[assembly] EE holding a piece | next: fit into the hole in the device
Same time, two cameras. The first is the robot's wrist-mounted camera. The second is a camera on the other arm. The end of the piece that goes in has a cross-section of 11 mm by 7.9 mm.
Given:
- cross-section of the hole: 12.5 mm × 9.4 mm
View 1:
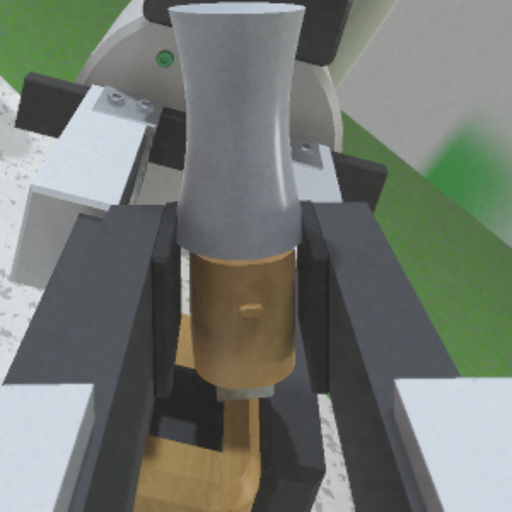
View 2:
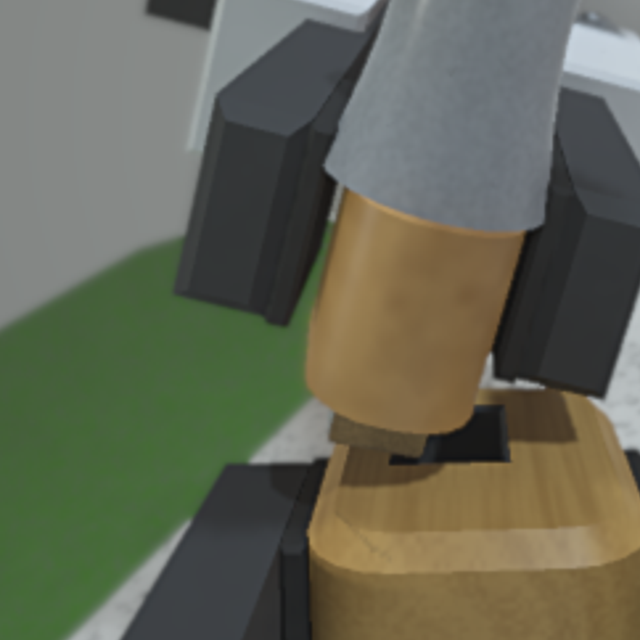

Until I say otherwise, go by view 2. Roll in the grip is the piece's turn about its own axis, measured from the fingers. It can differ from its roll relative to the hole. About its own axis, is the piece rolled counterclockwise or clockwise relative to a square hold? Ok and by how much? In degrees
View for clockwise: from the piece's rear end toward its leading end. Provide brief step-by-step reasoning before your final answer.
Across its leading end, its midline runs from (329, 408) to (414, 424)
Square in the fingers, that would run from (330, 406) to (414, 426)
So it's rolled about 7° counterclockwise
Answer: counterclockwise, 7°
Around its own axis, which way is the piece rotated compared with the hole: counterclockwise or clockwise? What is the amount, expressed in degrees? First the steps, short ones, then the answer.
Across its leading end, its midline runs from (329, 408) to (414, 424)
Matched to the hole, that would run from (330, 406) to (414, 426)
So it's rolled about 7° counterclockwise
Answer: counterclockwise, 7°
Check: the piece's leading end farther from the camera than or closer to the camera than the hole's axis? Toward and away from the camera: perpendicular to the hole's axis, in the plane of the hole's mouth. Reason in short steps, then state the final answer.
View 2: leading end at (372, 416), hole at (450, 432)
View 1: leading end at (240, 376), hole at (188, 403)
Let g be the gap along the axis, d the offset away from view 2's camera, and s the offset to the right in view 2
s ≈ -6.9 mm
In view 2 it looks 1.6 mm out along the axis: 0.93 g + 0.37 d + 0.01 s = 1.6
In view 1 it looks 5.5 mm out along the axis: 0.75 g - 0.65 d - 0.14 s = 5.5
Solving: g = 3.1 mm, d = -3.4 mm
Answer: closer
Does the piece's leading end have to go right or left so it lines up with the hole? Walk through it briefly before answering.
Leading end at (372, 416), hole at (450, 432)
Gap along the axis ≈ 3.1 mm
Pushed straight in, it lands at (373, 451)
Its miss has a component of 77.8 px left
Scale that way ≈ 11.27 px/mm
Offset = 77.8 / 11.27 = 6.9 mm
Answer: right
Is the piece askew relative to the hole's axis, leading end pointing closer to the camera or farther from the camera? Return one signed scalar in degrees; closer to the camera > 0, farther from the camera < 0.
-9
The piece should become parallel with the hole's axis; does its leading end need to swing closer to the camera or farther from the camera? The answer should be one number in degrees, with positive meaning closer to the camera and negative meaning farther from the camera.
9
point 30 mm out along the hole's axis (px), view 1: (245, 215)
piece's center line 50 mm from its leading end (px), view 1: (237, 34)
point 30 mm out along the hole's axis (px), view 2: (444, 103)
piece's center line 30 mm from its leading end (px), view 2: (461, 89)
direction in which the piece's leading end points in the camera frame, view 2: [-0.26, 0.94, 0.21]
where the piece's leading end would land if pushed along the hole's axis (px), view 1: (234, 393)
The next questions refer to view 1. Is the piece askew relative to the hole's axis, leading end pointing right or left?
right
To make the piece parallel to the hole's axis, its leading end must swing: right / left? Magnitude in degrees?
left, 17°
